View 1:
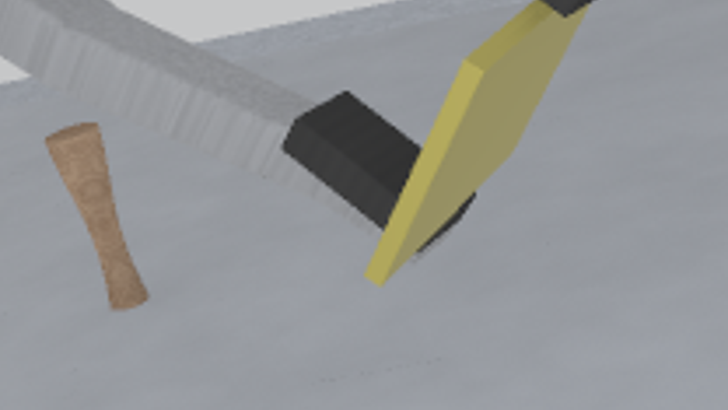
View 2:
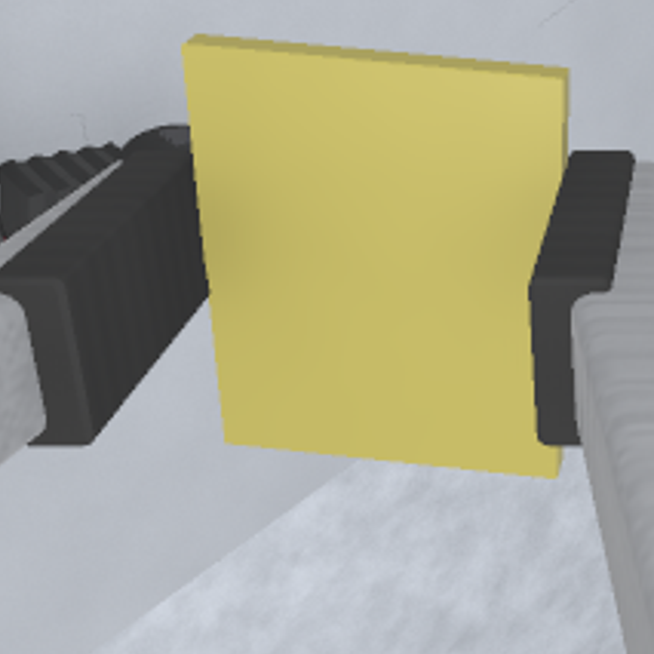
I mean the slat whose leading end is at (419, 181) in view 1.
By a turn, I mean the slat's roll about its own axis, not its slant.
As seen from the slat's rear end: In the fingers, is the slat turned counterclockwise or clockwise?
clockwise
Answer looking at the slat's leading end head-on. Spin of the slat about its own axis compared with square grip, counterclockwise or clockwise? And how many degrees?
counterclockwise, 4°
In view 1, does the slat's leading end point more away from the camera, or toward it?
toward
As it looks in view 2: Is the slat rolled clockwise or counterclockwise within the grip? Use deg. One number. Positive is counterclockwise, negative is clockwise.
-4
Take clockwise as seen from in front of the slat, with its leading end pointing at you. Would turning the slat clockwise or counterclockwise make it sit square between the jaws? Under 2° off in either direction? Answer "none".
clockwise
